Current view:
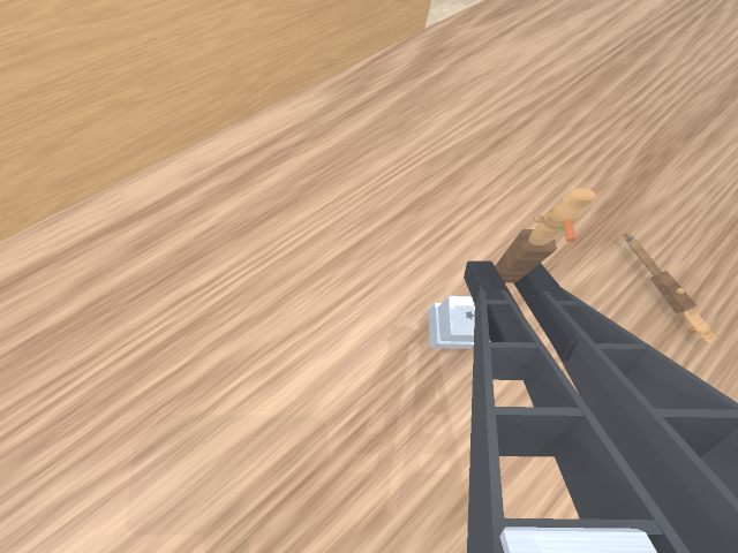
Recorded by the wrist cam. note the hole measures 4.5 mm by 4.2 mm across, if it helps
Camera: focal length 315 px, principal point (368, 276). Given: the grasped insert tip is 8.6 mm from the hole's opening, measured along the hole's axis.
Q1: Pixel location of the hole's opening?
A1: (469, 315)
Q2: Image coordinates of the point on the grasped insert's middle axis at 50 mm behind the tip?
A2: (538, 240)
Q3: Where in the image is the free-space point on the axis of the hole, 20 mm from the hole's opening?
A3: (490, 302)
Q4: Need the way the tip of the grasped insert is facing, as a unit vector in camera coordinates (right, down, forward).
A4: [-0.01, 0.41, 0.91]
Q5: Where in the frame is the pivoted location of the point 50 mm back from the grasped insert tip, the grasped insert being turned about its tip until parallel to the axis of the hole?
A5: (554, 250)
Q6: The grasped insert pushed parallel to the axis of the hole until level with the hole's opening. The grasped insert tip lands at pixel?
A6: (469, 308)
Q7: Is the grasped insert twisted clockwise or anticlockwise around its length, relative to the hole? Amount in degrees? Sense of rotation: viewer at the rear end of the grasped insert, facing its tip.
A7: Can't tell exactly from this view: probably between 12° clockwise and 18° anticlockwise. I'd look again from closer, or from another side.
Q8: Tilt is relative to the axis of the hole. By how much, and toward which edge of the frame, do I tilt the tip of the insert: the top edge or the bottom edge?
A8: 3° toward the top edge
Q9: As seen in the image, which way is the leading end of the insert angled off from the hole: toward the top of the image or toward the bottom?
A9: bottom
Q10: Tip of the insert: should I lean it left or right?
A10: Left.
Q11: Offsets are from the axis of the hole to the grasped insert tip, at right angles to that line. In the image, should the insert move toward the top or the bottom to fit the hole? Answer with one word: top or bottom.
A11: bottom
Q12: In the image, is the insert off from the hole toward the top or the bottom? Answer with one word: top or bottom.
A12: top
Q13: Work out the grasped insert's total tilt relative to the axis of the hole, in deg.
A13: 5°
